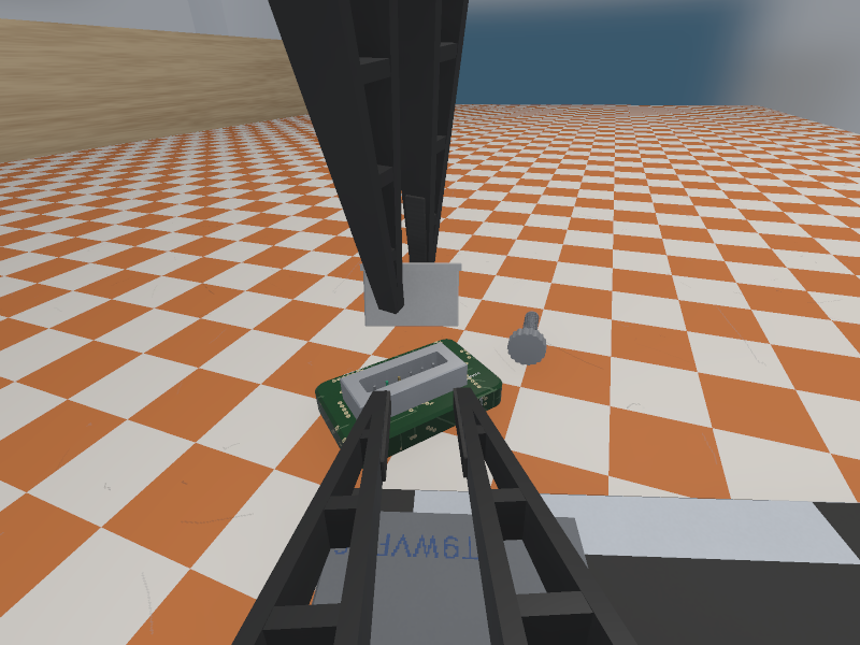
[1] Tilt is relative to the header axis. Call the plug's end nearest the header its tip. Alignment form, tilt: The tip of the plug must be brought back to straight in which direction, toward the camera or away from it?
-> The tip must be brought back 20° away from the camera.
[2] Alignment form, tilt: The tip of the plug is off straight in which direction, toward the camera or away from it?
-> The tip is off straight by 20° toward the camera.
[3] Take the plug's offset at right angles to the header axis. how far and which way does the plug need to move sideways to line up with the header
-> 3 mm left
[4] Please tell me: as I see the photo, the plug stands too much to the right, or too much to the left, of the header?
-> Too much to the right
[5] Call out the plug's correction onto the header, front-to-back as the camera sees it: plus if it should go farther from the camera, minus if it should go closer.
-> -5 mm
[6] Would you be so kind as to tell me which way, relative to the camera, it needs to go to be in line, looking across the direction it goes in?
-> Toward the camera
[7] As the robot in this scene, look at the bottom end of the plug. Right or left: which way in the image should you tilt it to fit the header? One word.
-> right
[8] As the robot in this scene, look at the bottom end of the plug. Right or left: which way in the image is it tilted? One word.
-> left
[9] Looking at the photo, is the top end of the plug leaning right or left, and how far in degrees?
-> Right, 2°
